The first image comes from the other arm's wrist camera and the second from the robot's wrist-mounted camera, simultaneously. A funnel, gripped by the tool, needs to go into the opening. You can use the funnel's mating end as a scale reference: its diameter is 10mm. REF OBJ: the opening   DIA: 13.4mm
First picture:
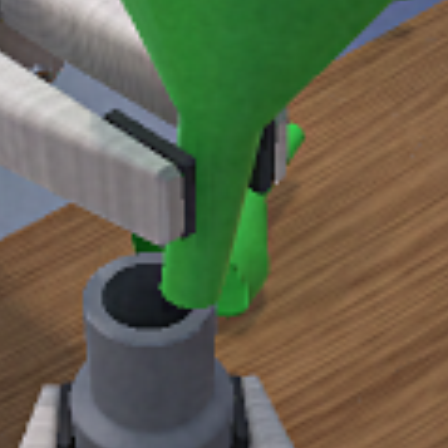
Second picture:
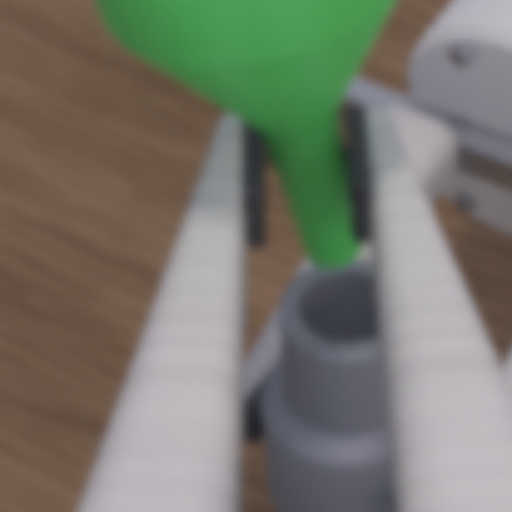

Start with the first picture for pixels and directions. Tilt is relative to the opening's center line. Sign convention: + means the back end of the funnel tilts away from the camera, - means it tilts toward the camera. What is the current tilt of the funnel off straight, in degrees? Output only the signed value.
+6
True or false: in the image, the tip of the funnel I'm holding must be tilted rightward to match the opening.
True
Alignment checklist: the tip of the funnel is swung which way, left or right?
left
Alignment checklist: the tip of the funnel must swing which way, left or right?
right
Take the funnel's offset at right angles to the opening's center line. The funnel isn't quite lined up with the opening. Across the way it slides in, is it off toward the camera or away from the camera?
toward
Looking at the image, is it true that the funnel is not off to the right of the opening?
No
